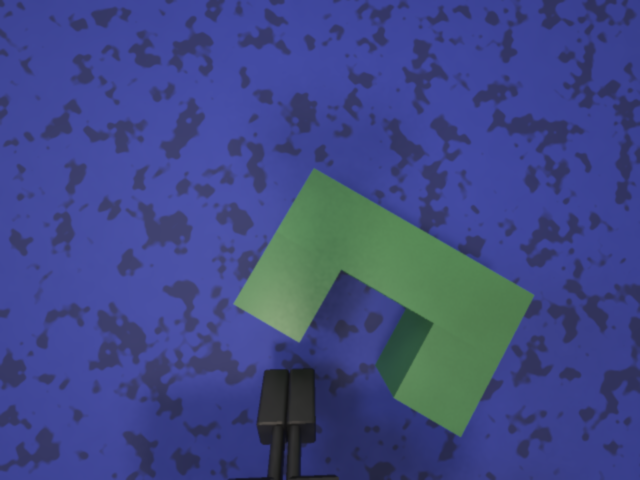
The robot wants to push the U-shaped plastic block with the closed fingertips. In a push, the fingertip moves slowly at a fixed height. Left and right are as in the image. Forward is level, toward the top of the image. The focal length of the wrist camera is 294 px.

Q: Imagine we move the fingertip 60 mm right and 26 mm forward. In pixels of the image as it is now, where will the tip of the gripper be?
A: [442, 310]

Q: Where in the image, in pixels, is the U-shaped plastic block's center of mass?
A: [380, 286]

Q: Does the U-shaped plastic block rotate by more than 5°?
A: Yes
